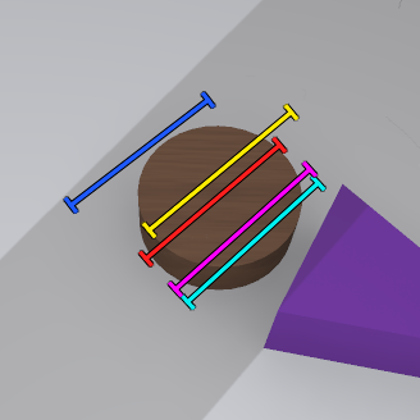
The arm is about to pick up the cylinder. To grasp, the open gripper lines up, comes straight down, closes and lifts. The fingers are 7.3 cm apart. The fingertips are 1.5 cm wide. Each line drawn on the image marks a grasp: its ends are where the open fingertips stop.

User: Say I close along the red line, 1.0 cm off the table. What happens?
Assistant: It's held firmly, and lifts cleanly.
